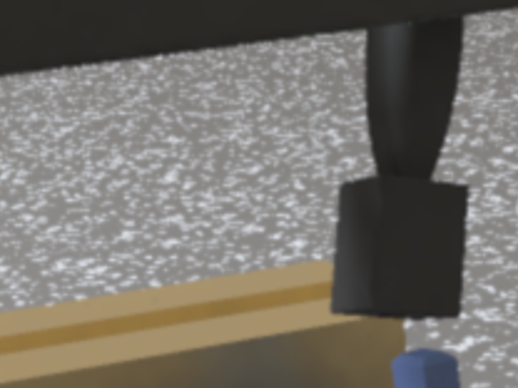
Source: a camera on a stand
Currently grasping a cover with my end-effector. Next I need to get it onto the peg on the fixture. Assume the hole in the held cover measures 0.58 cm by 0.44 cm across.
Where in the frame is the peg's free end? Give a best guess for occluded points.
[423, 352]
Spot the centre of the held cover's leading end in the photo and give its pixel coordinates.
[394, 316]
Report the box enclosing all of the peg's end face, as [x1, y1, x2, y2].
[401, 347, 446, 357]
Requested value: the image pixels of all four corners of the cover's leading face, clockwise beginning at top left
[327, 314], [370, 310], [463, 318], [417, 320]
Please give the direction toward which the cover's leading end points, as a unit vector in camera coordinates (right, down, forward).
[-0.05, 0.98, -0.18]
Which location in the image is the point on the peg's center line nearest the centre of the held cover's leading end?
[419, 320]
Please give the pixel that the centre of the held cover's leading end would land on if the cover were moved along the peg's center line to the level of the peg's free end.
[398, 347]
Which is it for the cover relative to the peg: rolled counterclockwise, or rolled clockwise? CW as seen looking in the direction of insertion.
Clockwise
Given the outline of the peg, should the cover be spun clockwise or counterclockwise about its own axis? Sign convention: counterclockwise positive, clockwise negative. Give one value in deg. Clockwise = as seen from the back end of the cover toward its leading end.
+11
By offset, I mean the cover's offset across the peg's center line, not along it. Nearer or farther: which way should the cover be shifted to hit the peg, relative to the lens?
Nearer
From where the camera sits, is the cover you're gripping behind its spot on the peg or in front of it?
Behind
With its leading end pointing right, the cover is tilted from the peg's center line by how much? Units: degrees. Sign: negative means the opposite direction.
-11
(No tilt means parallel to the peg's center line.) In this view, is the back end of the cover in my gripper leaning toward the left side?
No
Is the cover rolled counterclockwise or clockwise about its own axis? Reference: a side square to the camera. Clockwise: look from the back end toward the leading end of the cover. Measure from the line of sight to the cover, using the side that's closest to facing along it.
Counterclockwise
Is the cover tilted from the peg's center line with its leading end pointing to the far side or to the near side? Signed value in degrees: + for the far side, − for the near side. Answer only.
-14
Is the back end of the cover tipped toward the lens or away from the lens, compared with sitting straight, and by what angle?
Away from the lens, 14°
